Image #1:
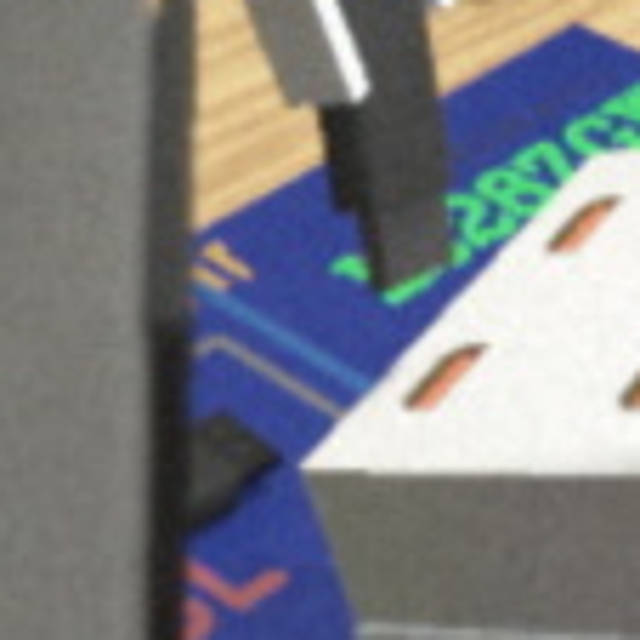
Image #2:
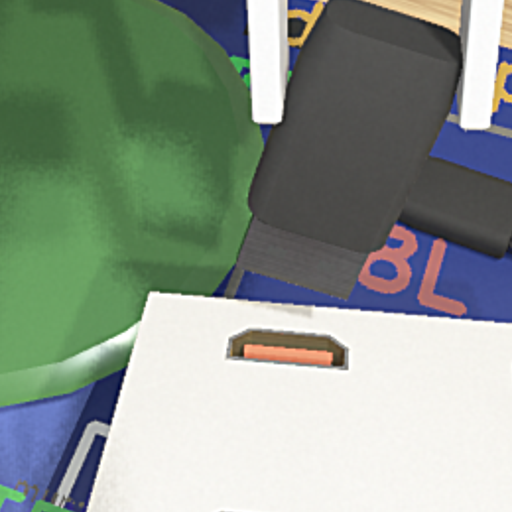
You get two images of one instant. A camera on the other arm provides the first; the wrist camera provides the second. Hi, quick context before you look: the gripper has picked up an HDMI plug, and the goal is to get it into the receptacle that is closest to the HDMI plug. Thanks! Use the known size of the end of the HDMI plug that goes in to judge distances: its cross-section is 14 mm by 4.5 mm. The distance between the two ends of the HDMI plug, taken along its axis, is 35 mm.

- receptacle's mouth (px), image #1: [442, 376]
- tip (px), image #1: [408, 278]
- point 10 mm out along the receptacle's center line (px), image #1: [414, 299]
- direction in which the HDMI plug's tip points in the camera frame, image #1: [0.17, 0.98, 0.06]
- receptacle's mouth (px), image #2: [288, 347]
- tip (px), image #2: [292, 272]
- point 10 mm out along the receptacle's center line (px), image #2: [291, 289]
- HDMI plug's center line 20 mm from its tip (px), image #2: [347, 143]
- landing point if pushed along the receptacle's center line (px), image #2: [288, 348]
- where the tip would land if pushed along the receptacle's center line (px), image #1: [442, 376]

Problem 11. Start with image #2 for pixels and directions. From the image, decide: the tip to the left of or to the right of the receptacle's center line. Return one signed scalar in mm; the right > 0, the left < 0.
0.0

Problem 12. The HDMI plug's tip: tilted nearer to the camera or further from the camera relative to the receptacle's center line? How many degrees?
1 deg further

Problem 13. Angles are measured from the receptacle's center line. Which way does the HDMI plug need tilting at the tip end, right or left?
Right

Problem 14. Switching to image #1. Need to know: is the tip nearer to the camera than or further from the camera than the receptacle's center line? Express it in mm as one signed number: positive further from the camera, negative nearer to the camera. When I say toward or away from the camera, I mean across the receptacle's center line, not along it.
0.0

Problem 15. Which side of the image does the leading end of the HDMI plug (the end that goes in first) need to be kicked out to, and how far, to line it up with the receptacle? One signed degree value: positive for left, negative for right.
-10°

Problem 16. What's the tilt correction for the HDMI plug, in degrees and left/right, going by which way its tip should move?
10° right
